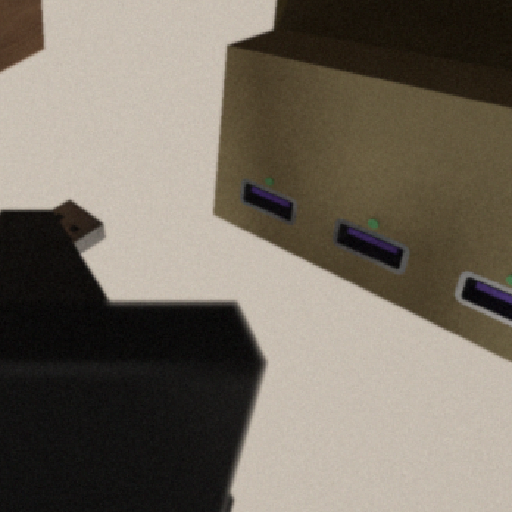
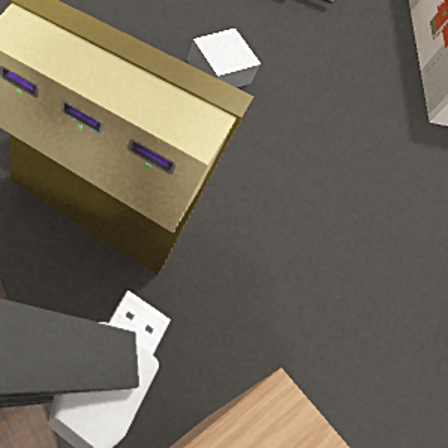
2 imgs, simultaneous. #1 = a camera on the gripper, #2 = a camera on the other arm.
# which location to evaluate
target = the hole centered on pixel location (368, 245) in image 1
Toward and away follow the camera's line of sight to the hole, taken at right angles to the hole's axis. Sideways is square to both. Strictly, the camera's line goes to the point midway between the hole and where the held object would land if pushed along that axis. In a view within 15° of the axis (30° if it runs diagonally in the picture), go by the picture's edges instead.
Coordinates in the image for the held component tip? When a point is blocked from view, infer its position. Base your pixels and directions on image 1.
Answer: [87, 217]

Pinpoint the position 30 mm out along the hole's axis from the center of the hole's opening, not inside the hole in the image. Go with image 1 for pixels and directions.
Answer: [276, 309]

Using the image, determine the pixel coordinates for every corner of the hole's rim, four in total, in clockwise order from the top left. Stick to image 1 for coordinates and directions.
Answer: [340, 222], [404, 249], [399, 270], [336, 242]

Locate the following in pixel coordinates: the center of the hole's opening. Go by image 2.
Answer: [81, 117]

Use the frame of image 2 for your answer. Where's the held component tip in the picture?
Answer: [146, 307]

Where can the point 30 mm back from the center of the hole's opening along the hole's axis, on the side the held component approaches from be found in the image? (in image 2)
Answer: [24, 191]

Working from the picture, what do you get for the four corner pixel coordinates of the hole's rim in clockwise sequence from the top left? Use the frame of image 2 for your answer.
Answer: [64, 102], [101, 123], [99, 132], [63, 112]

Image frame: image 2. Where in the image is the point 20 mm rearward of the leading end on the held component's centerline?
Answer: [109, 375]

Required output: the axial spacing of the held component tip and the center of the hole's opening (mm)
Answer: 38

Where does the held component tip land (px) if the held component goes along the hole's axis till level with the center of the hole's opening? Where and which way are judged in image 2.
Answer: [211, 196]

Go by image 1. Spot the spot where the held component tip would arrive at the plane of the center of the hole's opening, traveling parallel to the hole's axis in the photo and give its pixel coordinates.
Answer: [201, 164]

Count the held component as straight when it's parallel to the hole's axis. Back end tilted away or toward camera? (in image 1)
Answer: away

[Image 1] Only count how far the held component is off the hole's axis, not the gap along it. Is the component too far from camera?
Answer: Yes

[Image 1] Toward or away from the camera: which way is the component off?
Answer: Away from the camera

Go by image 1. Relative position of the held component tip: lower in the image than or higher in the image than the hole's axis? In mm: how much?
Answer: 33 mm higher

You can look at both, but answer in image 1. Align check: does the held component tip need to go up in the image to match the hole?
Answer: no

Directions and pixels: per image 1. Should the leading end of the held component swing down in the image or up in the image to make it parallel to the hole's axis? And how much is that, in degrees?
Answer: 6° down

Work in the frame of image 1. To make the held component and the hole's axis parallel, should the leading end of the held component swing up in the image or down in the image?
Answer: down

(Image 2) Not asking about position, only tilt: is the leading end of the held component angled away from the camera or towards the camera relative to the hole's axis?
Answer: away
